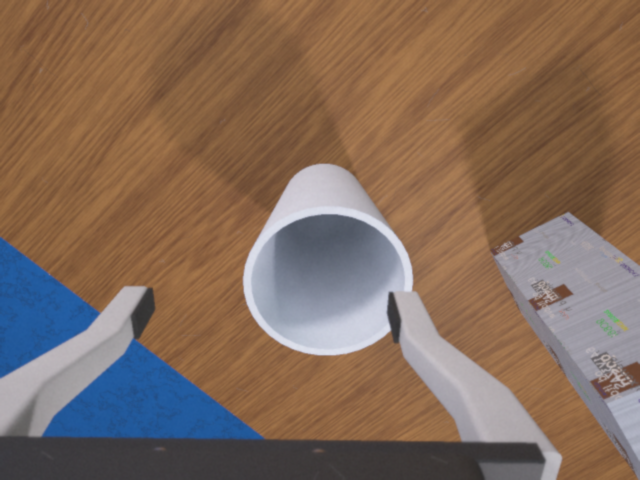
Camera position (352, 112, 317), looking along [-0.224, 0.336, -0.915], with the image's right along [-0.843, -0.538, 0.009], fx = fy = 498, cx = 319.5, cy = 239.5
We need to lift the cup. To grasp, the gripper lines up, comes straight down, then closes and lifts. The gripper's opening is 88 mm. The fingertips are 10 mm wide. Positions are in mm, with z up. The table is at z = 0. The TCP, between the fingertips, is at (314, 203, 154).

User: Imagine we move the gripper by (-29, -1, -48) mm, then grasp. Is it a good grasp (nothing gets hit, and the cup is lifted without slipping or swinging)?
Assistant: Yes
